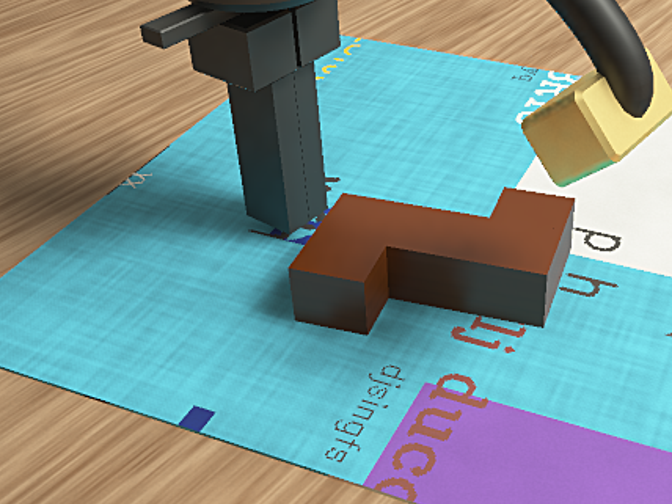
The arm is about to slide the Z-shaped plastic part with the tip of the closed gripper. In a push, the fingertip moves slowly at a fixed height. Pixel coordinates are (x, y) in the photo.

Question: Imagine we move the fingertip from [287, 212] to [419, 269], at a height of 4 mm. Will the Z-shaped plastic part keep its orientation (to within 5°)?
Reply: Yes.
